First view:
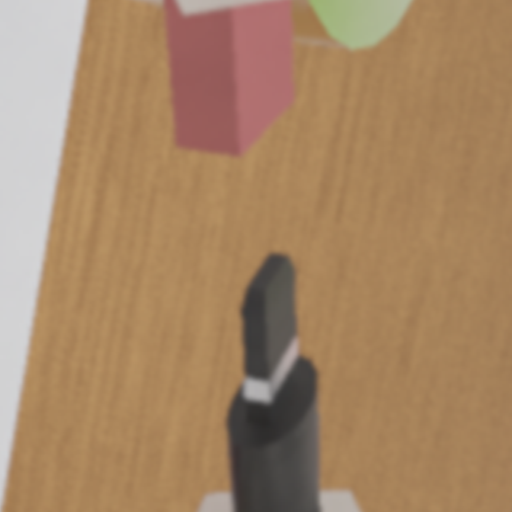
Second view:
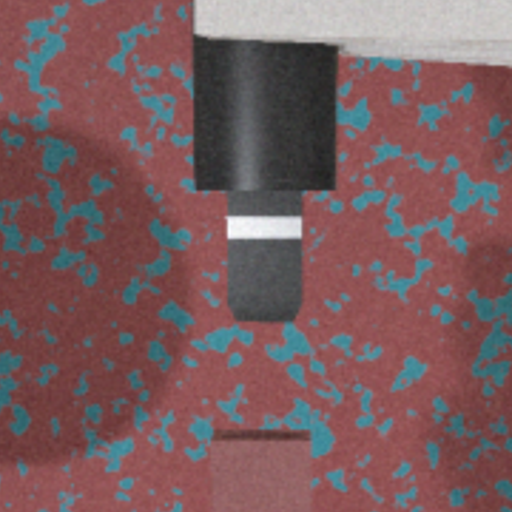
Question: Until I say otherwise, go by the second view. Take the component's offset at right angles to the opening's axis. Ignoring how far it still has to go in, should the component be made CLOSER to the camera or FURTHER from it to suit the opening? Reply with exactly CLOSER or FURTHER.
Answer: FURTHER
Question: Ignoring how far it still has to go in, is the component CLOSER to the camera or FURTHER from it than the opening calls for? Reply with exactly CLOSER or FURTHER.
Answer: CLOSER
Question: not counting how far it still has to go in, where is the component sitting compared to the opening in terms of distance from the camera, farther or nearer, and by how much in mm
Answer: nearer, 3.2 mm
